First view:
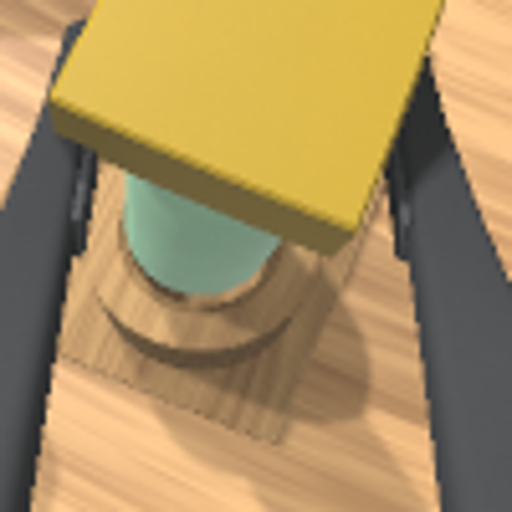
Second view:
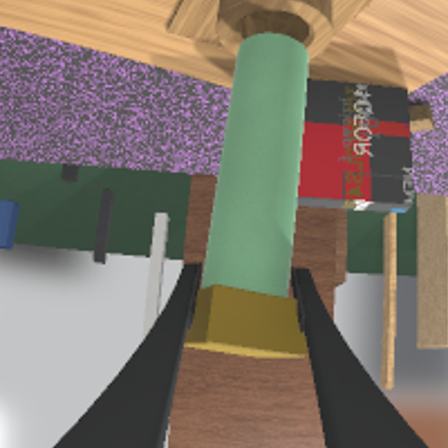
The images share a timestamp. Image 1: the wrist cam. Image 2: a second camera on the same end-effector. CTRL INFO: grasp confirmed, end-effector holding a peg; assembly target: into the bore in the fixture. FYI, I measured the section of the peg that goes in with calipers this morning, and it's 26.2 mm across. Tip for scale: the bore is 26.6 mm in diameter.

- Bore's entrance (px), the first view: [201, 233]
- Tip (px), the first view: [201, 222]
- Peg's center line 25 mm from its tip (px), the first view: [210, 194]
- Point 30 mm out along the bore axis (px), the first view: [202, 192]
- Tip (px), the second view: [273, 55]
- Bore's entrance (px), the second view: [274, 34]
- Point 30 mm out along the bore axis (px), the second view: [270, 103]
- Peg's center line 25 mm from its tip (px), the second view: [266, 113]
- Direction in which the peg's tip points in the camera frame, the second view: [0.12, -0.93, 0.34]
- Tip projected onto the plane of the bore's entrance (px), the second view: [274, 34]
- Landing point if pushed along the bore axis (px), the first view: [200, 234]
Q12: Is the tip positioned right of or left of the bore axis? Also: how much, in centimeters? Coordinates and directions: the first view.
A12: 0.01 cm left
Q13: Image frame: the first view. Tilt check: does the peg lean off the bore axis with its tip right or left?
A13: Left
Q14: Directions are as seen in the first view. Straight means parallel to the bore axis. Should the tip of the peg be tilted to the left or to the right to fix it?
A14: The tip should be tilted to the right.
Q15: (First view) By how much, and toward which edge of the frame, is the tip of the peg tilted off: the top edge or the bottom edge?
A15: 3° toward the top edge
